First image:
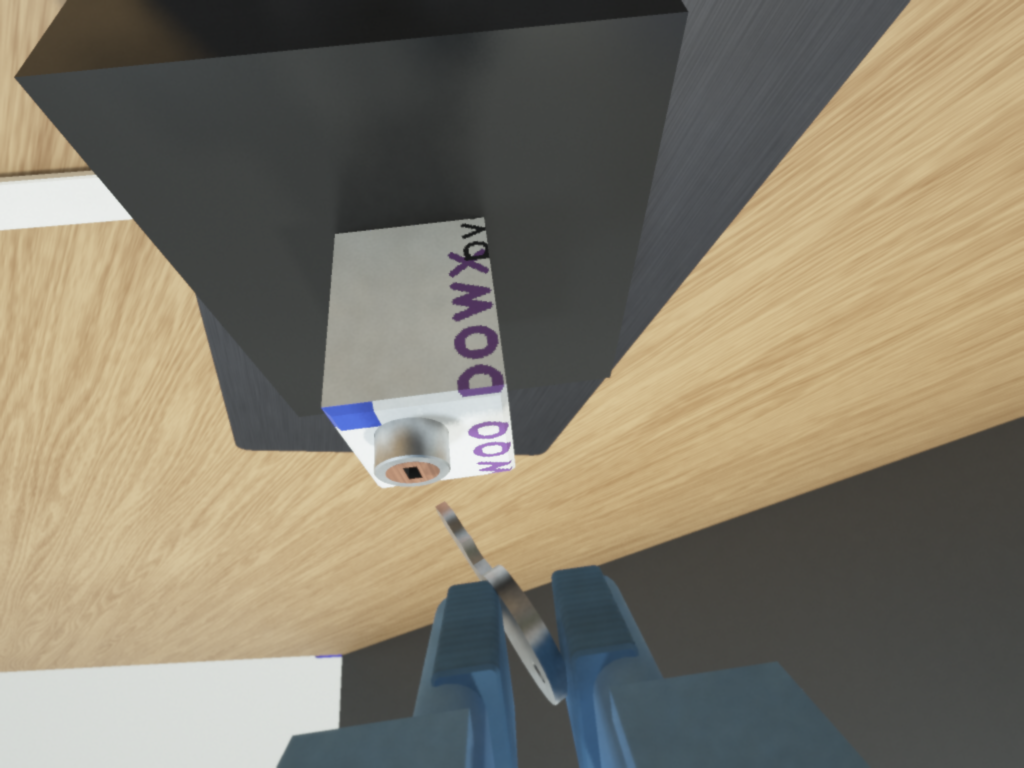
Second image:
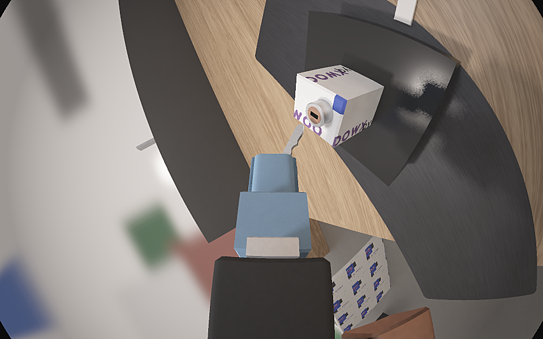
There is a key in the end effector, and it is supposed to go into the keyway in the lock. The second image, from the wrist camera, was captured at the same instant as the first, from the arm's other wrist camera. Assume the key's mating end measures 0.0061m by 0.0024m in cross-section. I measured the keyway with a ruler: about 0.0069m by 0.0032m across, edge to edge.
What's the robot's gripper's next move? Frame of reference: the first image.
Swing the key's back end 21° left and 28° to the far side, pivoting on its tip. Shift the key 5.9 mm left and 0.6 mm to the near side. Then guide it straight in.
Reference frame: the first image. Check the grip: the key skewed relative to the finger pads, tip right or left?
left
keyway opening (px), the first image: (412, 472)
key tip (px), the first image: (440, 506)
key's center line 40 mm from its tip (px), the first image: (540, 655)
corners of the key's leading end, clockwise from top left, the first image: (434, 506), (444, 500), (446, 506), (437, 511)
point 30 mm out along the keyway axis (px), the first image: (416, 615)
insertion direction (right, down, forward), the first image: [-0.13, -0.85, 0.52]
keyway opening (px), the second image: (314, 115)
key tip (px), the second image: (302, 125)
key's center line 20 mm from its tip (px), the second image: (289, 151)
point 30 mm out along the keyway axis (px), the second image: (277, 131)
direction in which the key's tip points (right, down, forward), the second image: [0.46, -0.87, 0.17]
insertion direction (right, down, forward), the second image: [0.81, -0.45, 0.37]
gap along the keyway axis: 8.1 mm
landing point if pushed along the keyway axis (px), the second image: (311, 121)
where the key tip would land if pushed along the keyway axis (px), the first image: (439, 472)
